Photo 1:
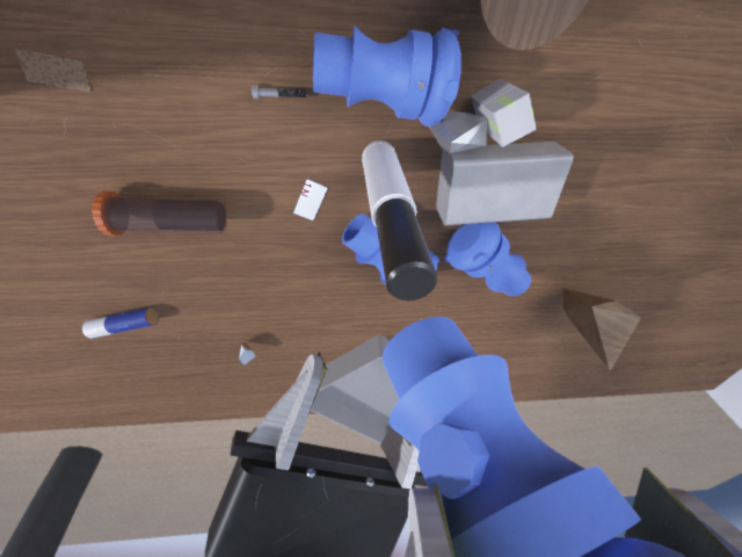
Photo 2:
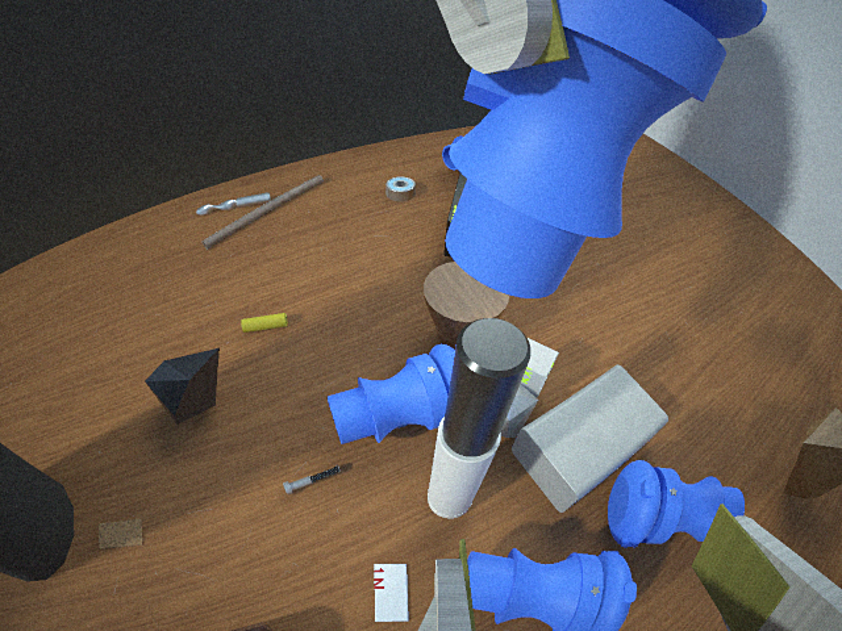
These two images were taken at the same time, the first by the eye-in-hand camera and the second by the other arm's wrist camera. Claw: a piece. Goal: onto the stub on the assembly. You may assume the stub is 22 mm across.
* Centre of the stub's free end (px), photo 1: [412, 284]
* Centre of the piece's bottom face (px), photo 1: [420, 345]
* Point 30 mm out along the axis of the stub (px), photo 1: [427, 341]
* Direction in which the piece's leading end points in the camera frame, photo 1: [-0.34, -0.63, 0.70]
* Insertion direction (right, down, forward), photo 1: [-0.08, -0.65, 0.76]
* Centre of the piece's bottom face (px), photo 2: [503, 258]
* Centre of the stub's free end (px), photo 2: [495, 343]
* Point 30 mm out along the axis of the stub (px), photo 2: [515, 264]
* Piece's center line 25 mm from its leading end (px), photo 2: [548, 162]
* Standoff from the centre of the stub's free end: 32.2 mm
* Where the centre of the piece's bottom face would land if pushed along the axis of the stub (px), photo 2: [483, 344]
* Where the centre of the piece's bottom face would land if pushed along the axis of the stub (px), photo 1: [405, 283]
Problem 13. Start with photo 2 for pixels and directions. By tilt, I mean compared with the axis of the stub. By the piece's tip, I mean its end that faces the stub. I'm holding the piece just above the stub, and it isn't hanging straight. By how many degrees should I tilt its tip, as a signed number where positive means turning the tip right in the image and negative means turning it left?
11.5°
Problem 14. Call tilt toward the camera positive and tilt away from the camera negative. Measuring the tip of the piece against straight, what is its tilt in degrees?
+10.1°
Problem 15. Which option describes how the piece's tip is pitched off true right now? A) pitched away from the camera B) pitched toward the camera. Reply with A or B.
B
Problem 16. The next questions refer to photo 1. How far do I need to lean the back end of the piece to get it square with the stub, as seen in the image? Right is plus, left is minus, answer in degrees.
-14.3°
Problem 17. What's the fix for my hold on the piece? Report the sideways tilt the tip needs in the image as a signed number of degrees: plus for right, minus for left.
14.3°
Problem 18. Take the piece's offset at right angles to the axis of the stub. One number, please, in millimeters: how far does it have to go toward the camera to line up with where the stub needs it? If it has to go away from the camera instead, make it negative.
-1.9 mm
